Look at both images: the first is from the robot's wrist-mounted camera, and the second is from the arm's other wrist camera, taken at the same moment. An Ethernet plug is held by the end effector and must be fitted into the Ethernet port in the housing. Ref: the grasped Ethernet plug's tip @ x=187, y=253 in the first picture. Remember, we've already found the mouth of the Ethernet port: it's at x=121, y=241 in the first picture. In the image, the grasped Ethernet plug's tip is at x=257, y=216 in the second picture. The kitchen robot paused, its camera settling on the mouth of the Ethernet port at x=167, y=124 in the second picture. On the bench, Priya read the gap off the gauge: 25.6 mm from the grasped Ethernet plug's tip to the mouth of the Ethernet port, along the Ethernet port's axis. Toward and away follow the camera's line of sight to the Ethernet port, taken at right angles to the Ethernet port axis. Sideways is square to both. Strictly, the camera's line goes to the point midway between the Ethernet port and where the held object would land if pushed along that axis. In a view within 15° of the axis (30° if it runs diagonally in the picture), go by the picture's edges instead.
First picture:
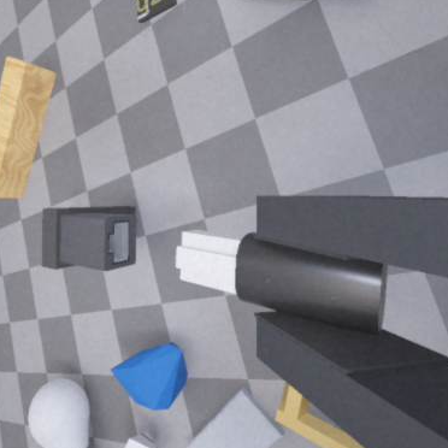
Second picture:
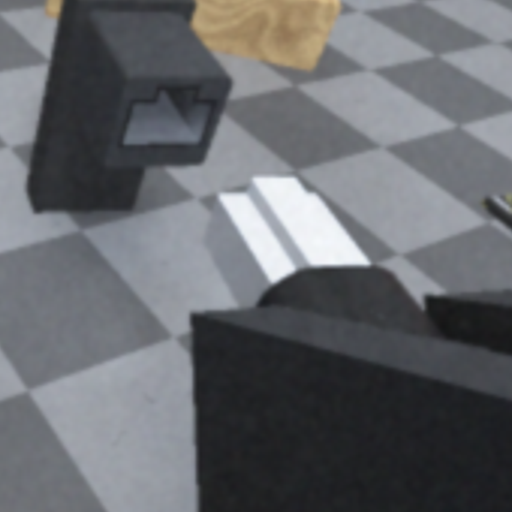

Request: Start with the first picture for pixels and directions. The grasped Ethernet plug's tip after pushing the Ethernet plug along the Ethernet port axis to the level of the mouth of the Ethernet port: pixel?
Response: x=111, y=243
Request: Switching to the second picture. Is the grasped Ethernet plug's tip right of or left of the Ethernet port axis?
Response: right
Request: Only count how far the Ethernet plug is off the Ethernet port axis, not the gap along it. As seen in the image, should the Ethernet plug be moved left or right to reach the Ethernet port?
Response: Left
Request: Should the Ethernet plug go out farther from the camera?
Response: Yes
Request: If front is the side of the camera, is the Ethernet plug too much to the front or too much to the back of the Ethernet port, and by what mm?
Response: Too much to the front, 3.6 mm.
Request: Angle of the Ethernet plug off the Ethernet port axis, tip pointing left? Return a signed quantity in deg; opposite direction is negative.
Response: -1
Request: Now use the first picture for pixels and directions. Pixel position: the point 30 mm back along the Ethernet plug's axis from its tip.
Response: x=322, y=280
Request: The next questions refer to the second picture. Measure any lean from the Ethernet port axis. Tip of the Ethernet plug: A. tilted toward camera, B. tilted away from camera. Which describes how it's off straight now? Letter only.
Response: B
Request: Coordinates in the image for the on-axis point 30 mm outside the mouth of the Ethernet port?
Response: x=261, y=273
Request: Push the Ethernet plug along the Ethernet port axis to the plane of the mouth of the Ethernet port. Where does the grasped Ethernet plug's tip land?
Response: x=175, y=95
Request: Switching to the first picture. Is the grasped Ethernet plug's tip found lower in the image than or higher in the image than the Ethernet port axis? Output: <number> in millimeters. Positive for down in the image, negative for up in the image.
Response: 1.0
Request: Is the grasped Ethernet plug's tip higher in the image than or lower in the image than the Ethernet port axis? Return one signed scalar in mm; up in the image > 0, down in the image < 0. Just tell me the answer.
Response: -1.0
